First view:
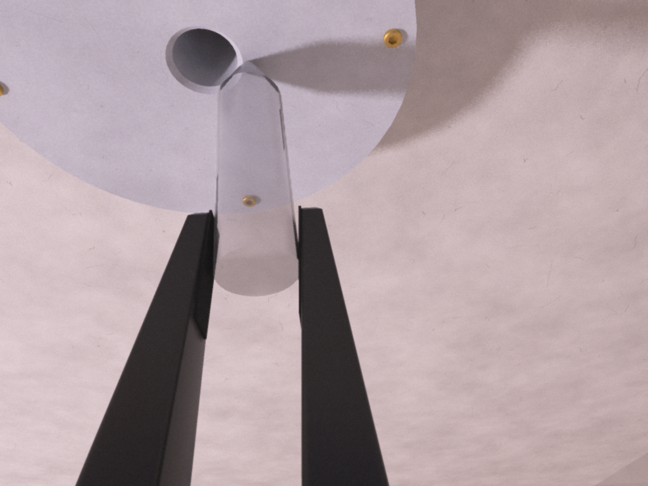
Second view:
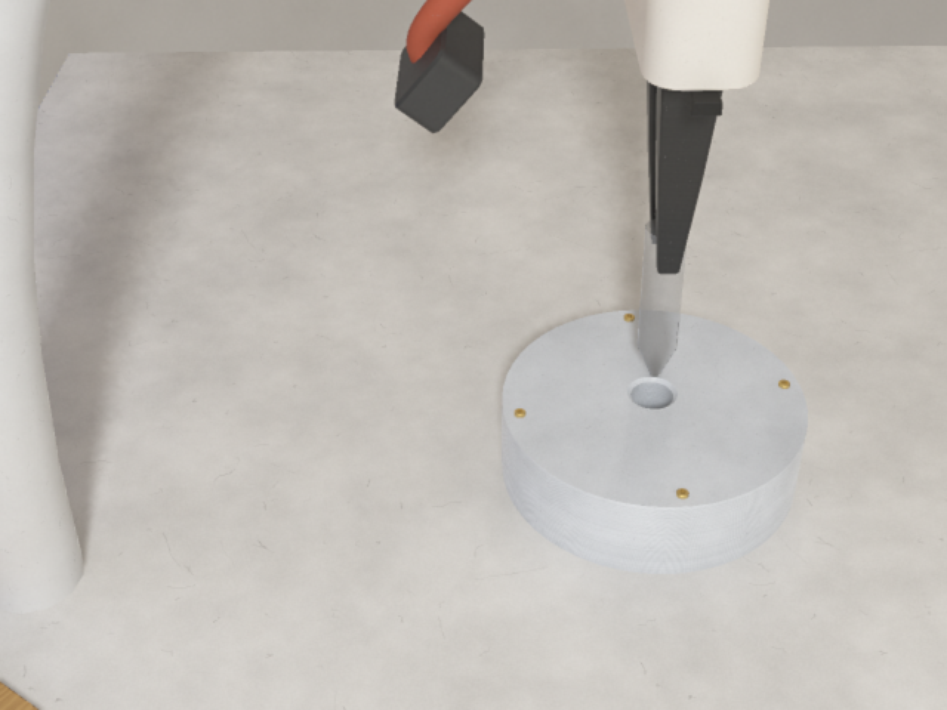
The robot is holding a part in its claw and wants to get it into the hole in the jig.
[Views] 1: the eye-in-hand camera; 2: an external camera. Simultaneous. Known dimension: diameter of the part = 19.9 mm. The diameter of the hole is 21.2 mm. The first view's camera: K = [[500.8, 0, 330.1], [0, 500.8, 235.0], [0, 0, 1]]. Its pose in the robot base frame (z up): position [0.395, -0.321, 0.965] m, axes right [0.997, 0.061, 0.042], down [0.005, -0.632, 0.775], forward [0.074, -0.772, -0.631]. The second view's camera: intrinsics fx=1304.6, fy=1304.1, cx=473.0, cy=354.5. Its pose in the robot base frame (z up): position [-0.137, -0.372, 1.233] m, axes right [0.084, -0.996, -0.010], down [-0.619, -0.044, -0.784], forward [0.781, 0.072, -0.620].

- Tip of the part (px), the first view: (247, 68)
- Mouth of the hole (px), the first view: (204, 62)
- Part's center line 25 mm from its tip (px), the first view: (250, 114)
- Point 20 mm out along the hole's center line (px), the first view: (197, 98)
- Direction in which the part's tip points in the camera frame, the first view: [-0.13, -0.77, 0.63]
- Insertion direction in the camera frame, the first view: [-0.04, -0.77, 0.63]
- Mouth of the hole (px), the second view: (652, 392)
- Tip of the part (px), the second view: (654, 374)
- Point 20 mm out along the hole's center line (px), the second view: (655, 361)
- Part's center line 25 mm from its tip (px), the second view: (658, 332)
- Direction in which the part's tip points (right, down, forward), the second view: [0.01, 0.84, 0.55]
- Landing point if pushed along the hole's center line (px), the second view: (654, 375)
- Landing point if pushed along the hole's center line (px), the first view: (248, 67)
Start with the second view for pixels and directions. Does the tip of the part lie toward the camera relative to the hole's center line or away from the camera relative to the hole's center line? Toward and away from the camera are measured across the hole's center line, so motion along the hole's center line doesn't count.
Away
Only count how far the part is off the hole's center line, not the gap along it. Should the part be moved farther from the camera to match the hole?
No
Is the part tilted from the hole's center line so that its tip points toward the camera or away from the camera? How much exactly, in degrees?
5° toward
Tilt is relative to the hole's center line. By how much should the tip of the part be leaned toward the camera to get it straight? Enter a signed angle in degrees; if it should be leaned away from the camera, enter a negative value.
-5°
